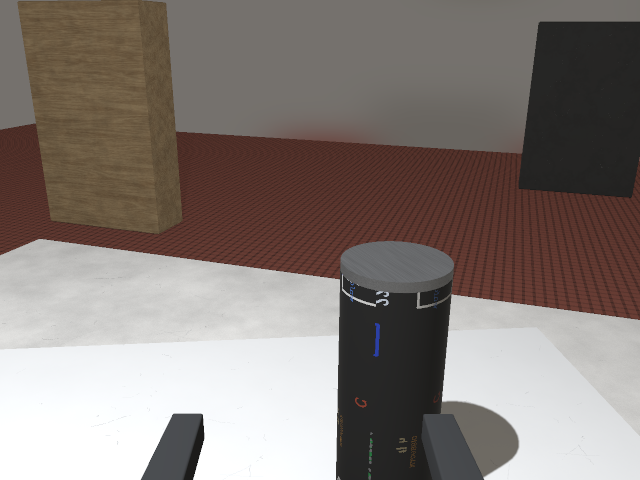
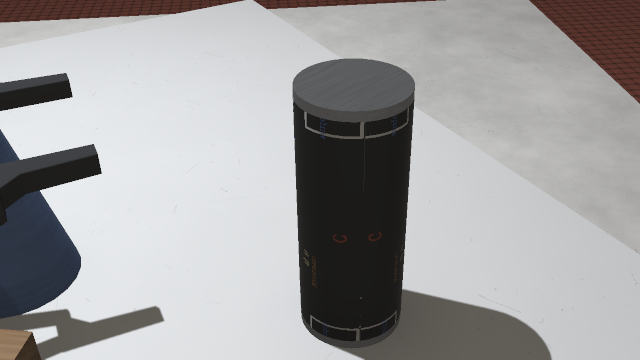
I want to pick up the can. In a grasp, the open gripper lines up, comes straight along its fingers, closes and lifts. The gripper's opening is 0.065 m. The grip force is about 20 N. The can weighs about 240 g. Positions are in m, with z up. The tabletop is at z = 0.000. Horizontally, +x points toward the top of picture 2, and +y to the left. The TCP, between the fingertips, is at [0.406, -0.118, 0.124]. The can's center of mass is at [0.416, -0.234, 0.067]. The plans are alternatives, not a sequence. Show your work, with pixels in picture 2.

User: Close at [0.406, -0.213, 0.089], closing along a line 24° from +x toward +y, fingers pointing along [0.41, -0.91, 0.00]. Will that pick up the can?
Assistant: Open fingertips: [279, 150] and [336, 221]
Their height above the table: 0.089 m
Way in: clear.
The fingers overlap it by 0.003 m from their tips.
They meet a corner or a slope.
That's too steep for friction to hold.
Answer: No.

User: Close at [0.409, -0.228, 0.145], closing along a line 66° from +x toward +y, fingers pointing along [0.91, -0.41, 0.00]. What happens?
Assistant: Open fingertips: [270, 55] and [414, 80]
Their height above the table: 0.145 m
Way in: clear.
Between the pads: nothing. They close 0.006 m to the side of it.
Answer: The fingers miss it, and close on air.

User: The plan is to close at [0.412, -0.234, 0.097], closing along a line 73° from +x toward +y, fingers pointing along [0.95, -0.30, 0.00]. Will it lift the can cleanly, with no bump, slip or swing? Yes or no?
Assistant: Open fingertips: [284, 151] and [422, 172]
Their height above the table: 0.097 m
Way in: clear.
The fingers overlap it by 0.022 m from their tips.
Width at the pads: 0.051 m
Once gripped, the pads press on it about 10° from head-on.
Weight: about 240 g
Center of mass: [351, 209]
The pads can hold that.
Answer: Yes

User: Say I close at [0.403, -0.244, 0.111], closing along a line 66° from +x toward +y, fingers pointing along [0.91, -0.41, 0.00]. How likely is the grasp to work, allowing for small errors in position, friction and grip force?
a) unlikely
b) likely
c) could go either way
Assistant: Open fingertips: [307, 129] and [448, 158]
Their height above the table: 0.111 m
Way in: a finger hits the can at [297, 131].
Answer: a
